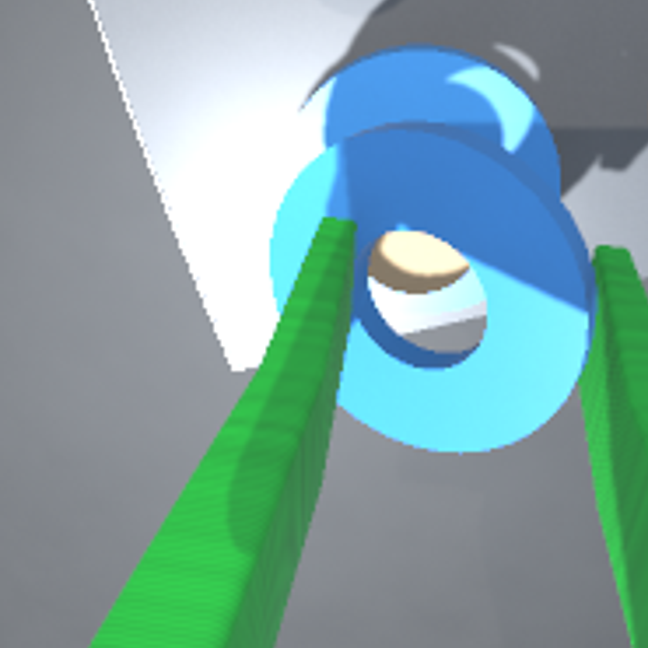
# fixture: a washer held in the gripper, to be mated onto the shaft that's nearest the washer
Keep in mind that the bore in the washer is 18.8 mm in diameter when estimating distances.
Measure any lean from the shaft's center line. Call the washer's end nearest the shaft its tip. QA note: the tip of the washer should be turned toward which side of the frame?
Left
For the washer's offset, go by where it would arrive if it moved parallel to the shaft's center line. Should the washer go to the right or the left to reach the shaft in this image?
The left
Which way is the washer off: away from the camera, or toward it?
away
